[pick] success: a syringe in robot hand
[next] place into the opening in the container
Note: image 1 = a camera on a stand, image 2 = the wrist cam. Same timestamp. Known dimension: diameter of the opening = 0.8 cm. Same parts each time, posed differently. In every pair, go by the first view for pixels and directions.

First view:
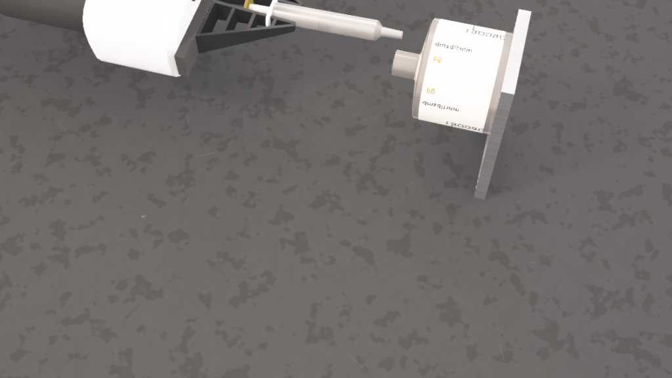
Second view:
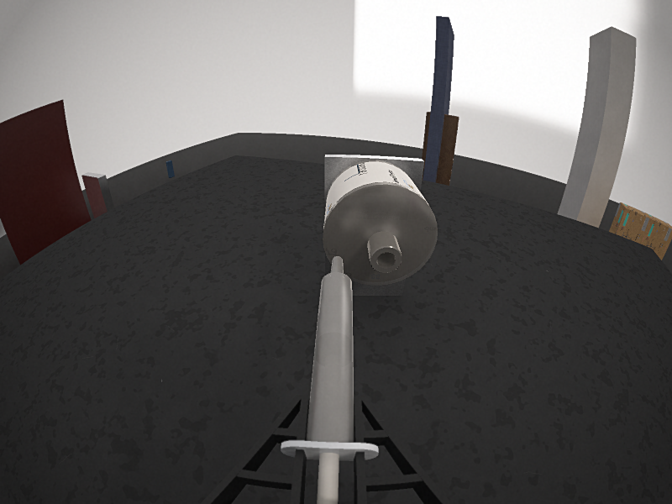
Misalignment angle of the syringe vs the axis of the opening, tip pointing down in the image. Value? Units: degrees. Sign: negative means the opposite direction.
-1

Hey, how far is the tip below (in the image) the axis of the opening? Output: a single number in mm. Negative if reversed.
-15.2

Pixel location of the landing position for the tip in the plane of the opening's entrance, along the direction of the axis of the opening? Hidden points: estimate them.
(402, 35)

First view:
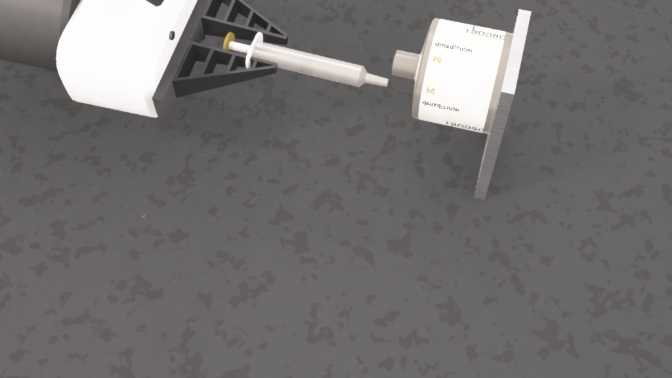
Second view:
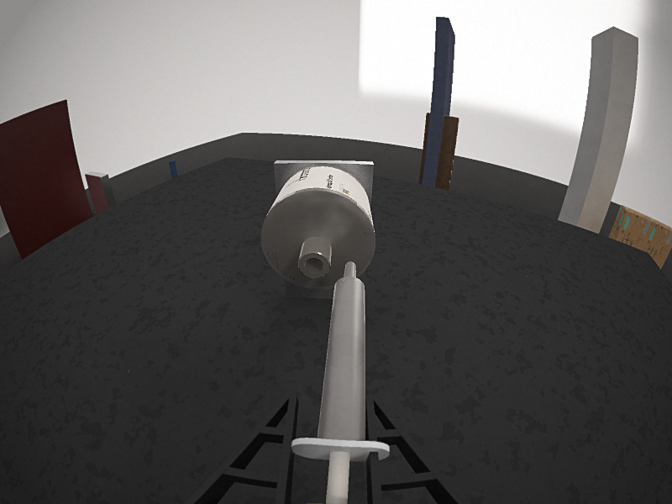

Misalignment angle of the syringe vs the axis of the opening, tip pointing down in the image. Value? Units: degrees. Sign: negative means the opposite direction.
+2

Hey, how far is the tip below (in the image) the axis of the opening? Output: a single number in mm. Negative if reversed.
+11.4

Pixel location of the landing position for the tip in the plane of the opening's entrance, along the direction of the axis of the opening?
(387, 83)
